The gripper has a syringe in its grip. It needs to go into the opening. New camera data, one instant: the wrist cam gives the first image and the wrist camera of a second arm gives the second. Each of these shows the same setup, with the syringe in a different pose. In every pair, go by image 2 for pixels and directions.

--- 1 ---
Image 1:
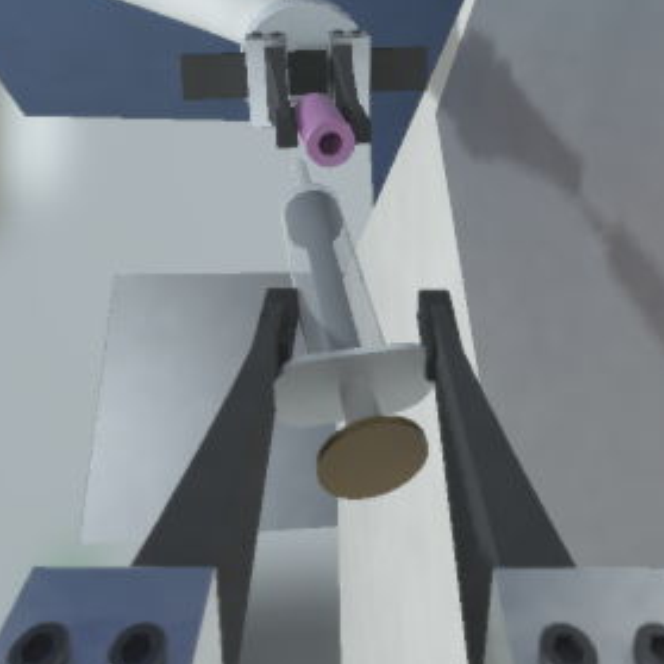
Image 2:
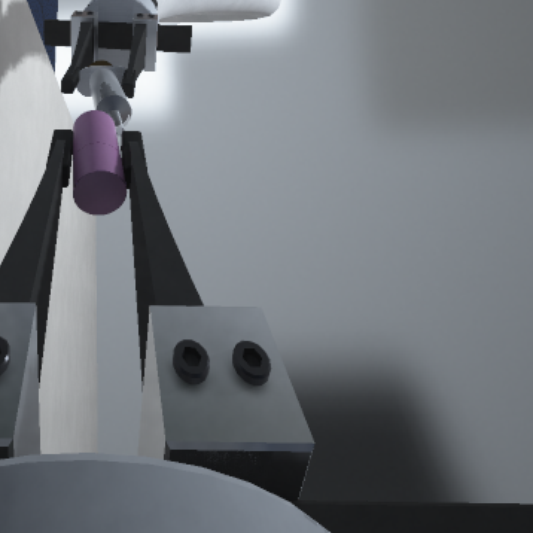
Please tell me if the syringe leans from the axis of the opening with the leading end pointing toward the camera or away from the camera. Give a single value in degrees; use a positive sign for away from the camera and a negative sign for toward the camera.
-11.0
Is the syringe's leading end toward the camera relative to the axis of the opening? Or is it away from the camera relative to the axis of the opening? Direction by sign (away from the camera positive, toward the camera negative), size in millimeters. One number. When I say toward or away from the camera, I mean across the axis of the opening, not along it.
+6

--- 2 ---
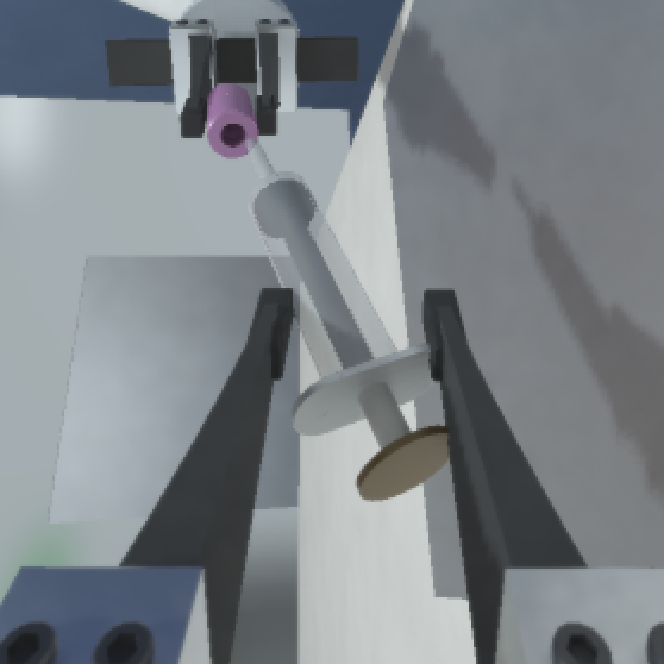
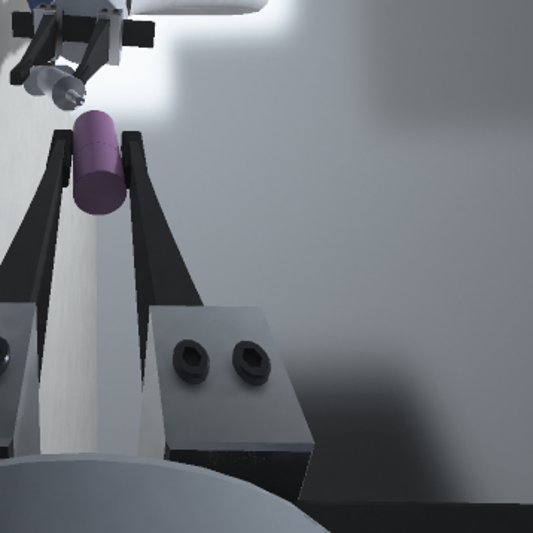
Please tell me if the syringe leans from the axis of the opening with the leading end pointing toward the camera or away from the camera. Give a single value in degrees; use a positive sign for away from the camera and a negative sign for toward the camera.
-17.4
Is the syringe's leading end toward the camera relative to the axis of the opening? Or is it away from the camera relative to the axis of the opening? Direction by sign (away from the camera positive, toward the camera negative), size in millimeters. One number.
-3
